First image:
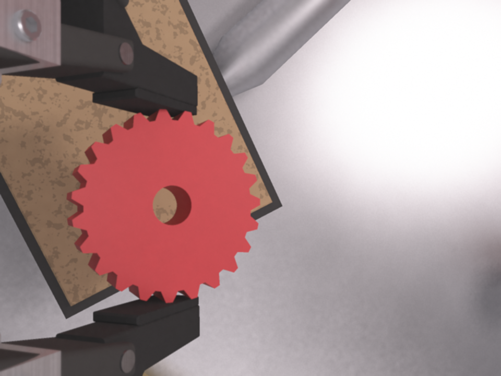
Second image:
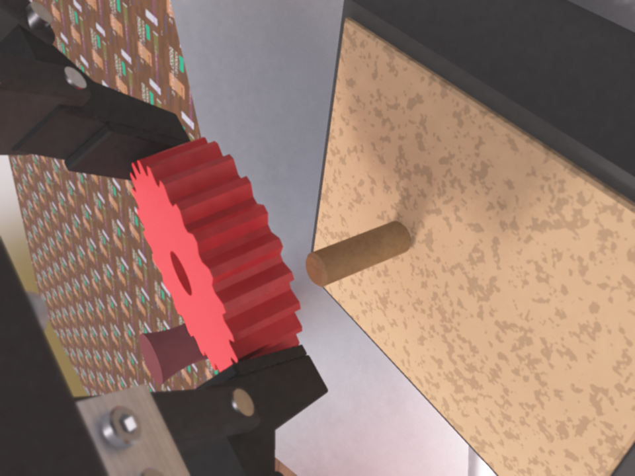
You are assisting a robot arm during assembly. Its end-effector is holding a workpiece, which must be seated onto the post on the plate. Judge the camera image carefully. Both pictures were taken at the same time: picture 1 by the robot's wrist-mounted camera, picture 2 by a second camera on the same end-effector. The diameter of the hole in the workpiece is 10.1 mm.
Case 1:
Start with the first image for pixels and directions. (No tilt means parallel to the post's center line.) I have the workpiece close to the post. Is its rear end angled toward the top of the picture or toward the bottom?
Top
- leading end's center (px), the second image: (241, 246)
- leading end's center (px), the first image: (158, 205)
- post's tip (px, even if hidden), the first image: (144, 165)
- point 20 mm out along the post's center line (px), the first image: (150, 162)
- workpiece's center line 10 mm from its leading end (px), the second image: (198, 265)
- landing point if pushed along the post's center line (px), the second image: (284, 231)
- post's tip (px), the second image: (313, 270)
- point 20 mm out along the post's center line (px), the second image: (230, 304)
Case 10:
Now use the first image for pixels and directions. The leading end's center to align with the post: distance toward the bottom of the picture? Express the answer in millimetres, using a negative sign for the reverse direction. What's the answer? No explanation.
-11.5
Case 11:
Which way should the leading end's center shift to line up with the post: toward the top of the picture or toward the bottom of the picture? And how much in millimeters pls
up, 11.5 mm
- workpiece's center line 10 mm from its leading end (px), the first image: (168, 205)
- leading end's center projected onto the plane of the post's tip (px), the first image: (154, 204)
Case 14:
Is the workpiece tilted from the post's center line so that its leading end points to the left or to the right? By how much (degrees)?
left, 8 degrees
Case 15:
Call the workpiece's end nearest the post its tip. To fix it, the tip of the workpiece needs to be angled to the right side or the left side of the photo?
It needs to be angled to the right side.
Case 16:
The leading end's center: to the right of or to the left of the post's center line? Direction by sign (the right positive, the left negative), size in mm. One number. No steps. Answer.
3.0
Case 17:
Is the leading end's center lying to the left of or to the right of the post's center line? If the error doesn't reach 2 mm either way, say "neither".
right
